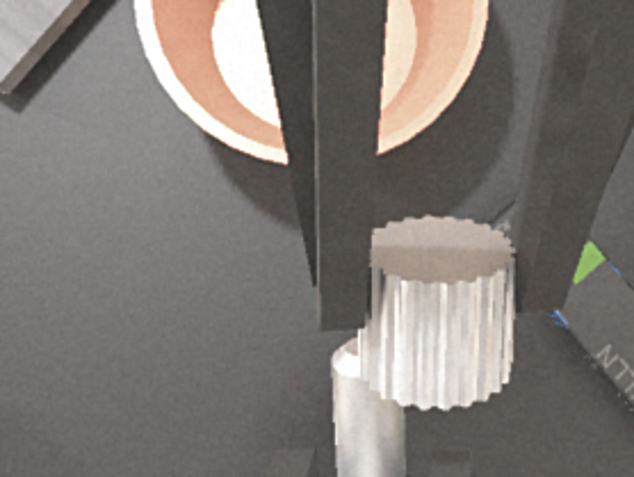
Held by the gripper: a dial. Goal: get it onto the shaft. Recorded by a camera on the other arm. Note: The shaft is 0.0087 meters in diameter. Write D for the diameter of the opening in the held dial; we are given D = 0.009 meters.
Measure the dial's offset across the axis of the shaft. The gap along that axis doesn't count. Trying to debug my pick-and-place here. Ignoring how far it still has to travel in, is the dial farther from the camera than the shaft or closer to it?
Closer
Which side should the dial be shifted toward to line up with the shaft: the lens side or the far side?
the far side
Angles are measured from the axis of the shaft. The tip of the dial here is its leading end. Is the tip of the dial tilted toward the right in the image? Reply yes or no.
no
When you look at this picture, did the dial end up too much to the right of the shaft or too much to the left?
right
